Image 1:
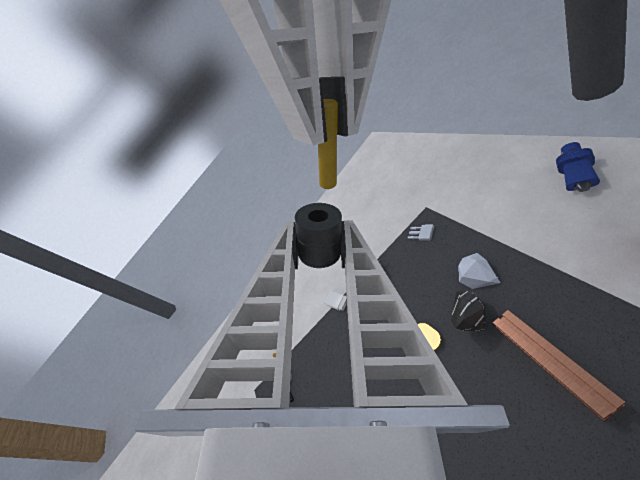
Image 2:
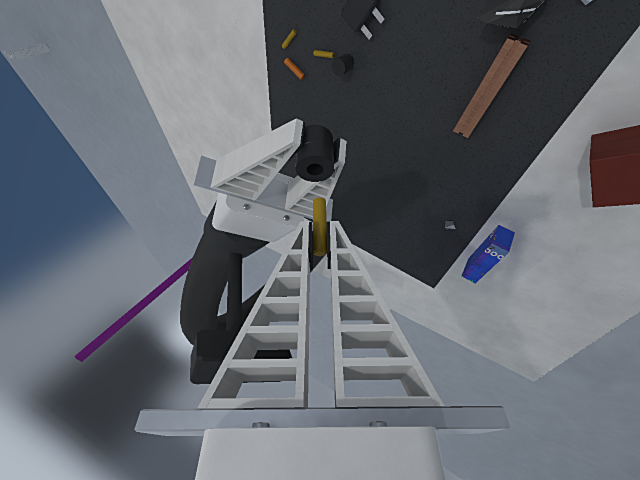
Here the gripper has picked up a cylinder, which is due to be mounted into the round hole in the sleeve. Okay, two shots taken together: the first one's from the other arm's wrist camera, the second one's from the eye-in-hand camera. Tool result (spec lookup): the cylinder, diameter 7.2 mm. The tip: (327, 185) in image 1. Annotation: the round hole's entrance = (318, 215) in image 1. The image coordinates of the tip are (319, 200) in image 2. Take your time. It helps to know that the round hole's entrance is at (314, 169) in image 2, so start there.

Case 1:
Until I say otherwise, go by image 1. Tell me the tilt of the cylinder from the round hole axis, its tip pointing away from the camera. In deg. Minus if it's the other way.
0

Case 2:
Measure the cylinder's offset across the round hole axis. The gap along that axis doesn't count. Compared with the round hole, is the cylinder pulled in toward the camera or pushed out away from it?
Pulled in

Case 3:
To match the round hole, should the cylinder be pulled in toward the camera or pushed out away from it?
Pushed out
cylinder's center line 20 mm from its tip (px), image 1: (327, 137)
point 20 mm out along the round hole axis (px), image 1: (316, 176)
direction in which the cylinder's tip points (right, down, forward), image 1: [0.03, 0.76, 0.65]
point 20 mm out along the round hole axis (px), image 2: (314, 198)
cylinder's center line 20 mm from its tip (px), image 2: (319, 231)
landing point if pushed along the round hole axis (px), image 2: (319, 175)
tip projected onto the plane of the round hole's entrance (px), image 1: (328, 219)
